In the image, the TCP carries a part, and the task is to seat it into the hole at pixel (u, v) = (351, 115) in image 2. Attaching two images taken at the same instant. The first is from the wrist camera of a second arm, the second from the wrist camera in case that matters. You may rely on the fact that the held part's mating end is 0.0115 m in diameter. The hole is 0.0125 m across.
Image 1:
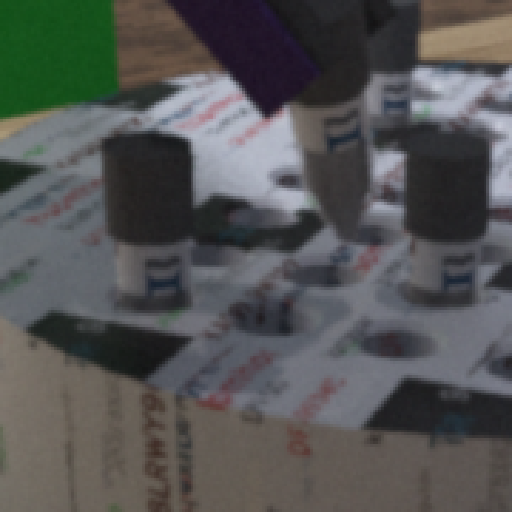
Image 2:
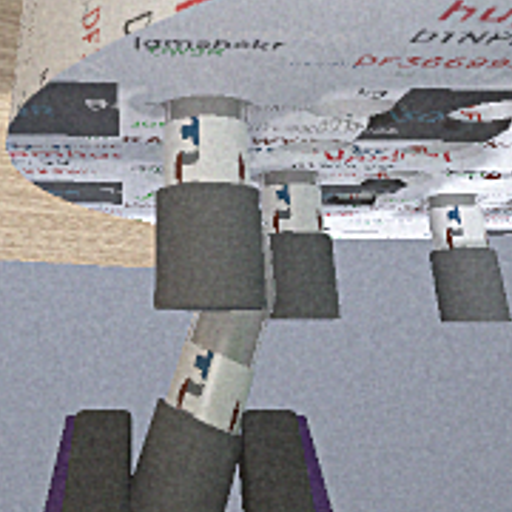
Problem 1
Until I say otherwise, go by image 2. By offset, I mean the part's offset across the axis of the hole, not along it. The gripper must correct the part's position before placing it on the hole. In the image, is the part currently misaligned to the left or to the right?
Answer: To the left

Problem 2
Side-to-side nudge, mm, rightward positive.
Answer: 15 mm

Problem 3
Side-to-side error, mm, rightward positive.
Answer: -15 mm

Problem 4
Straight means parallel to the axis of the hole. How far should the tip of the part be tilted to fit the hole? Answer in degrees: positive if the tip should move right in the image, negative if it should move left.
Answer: -21°

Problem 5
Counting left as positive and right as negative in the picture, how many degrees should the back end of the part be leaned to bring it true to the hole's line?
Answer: -21°

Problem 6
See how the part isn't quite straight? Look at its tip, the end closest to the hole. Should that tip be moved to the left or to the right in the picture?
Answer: Left

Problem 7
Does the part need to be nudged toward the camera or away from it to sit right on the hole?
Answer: Toward it

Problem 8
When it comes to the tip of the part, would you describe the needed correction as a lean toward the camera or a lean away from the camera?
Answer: Toward

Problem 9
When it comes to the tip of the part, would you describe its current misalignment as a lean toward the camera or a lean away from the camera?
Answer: Away

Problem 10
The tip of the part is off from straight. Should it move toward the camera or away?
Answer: toward
